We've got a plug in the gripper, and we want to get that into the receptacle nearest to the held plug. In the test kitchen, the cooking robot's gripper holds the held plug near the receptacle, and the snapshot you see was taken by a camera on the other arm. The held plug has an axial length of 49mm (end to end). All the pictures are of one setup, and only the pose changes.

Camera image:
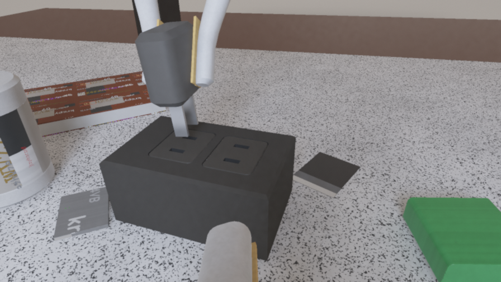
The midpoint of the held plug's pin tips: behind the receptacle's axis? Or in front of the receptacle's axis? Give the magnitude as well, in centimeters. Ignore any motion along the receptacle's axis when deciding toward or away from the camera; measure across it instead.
Behind, 0.35 cm
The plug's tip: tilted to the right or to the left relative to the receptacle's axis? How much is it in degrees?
Right, 4.6°
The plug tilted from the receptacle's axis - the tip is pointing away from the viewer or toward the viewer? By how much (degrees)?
Toward, 2.8°
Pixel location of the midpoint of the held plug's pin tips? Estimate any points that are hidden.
(187, 130)
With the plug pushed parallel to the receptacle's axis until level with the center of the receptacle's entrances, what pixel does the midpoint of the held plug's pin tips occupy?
(188, 139)
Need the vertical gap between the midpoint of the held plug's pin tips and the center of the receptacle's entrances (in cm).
0.53 cm

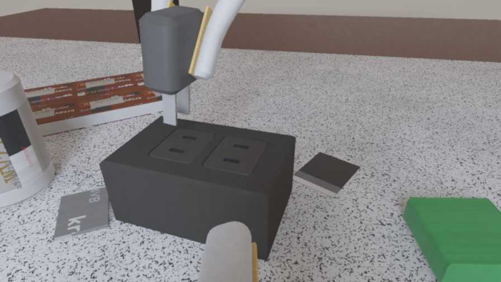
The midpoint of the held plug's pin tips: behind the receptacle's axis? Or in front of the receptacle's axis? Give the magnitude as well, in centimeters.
Behind, 0.42 cm
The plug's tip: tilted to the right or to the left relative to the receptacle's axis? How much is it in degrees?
Left, 5.5°
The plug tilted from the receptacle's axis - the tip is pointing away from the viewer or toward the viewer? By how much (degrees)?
Away, 2.0°
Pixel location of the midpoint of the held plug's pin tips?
(177, 118)
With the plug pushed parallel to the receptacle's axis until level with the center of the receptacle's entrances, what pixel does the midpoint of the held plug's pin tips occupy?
(180, 140)
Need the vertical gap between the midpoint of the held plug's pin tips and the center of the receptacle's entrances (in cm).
1.19 cm

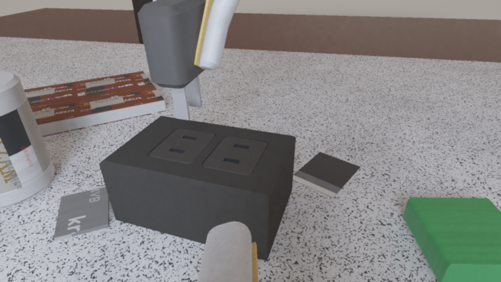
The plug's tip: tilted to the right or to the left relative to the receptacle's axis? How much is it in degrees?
Right, 1.5°
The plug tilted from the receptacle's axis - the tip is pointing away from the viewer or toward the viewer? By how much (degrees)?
Away, 2.5°
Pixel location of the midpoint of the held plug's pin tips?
(189, 112)
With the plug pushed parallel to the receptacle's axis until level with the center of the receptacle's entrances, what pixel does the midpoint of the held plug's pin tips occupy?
(193, 143)
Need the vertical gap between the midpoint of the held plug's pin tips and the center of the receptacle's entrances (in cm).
1.66 cm

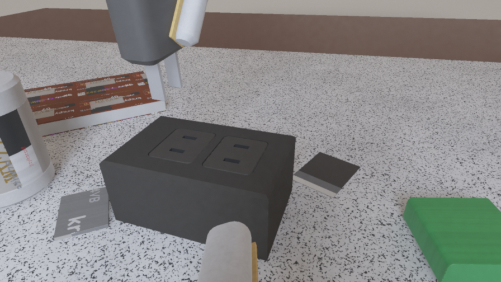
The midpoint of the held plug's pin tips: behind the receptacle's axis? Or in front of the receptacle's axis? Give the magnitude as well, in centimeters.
In front, 0.35 cm
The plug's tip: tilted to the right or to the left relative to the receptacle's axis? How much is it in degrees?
Right, 2.6°
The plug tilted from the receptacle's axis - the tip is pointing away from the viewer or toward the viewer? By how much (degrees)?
Away, 4.2°
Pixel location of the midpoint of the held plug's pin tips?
(168, 93)
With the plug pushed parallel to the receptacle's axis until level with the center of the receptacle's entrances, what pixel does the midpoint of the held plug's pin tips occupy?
(176, 148)
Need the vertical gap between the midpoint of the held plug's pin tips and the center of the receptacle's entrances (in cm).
2.81 cm

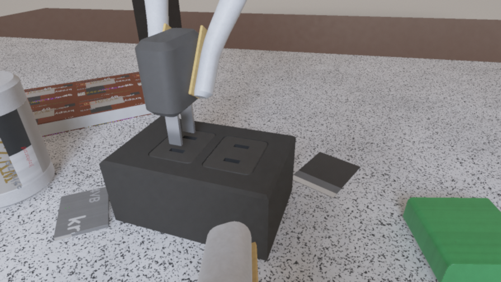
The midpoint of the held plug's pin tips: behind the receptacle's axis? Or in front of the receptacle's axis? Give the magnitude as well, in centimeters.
0.00 cm
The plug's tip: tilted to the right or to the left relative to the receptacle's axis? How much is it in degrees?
0.0°
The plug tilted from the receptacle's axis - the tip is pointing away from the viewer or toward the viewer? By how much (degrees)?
0.0°
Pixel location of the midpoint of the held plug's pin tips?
(182, 138)
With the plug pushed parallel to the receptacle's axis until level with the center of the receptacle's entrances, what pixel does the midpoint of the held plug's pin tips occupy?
(183, 143)
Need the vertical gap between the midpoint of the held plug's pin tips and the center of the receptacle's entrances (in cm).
0.32 cm

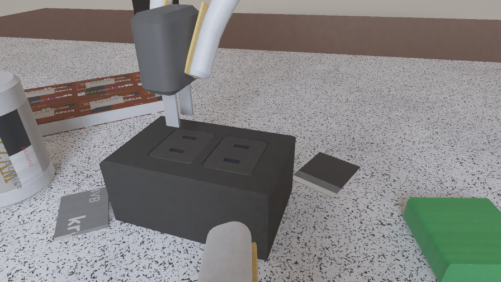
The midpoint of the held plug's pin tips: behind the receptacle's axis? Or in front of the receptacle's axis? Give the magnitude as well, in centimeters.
In front, 0.02 cm
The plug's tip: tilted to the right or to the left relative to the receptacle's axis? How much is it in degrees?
Left, 0.2°
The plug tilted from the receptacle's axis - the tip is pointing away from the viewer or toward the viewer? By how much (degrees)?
Toward, 0.1°
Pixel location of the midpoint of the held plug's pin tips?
(180, 120)
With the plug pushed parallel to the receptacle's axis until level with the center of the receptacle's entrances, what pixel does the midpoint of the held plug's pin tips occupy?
(183, 144)
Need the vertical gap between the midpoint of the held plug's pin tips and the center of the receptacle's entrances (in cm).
1.29 cm

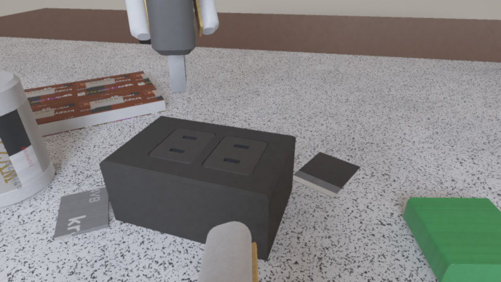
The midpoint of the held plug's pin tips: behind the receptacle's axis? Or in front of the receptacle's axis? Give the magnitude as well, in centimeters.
Behind, 0.16 cm
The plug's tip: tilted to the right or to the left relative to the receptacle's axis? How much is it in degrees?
Left, 1.7°
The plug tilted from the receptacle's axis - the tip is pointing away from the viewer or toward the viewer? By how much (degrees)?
Away, 1.0°
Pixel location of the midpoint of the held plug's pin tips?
(179, 86)
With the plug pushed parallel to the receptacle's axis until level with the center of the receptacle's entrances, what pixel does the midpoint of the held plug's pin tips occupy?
(186, 141)
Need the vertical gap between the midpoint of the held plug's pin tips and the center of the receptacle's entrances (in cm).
2.86 cm

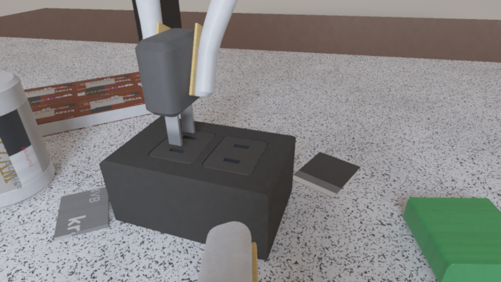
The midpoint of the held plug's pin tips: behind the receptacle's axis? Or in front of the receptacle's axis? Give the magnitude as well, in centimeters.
Behind, 0.04 cm
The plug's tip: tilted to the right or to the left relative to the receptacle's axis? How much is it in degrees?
Left, 0.2°
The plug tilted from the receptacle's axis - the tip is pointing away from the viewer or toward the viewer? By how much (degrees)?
0.0°
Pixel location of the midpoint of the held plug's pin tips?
(182, 138)
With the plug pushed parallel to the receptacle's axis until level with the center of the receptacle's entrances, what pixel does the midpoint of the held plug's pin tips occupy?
(183, 143)
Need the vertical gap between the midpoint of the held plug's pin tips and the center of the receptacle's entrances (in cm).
0.30 cm
